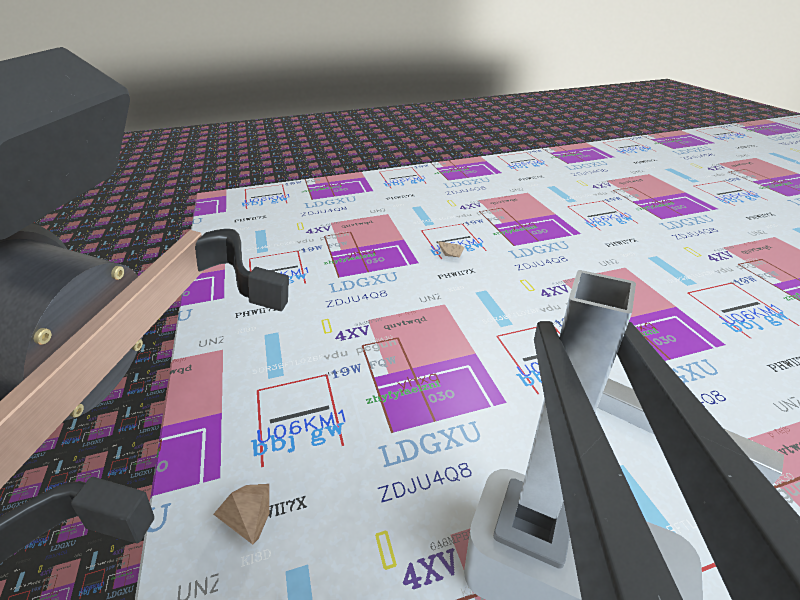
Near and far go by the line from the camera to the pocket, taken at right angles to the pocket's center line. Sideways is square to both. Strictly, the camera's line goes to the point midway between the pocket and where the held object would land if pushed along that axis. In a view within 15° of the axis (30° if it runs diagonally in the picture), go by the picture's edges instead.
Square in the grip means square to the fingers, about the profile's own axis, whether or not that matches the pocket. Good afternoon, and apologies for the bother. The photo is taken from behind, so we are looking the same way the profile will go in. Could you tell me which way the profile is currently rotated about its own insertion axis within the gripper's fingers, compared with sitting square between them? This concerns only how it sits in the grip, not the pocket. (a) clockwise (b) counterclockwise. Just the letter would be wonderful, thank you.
a
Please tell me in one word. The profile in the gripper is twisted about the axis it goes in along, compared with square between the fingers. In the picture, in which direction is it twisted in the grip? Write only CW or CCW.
CW
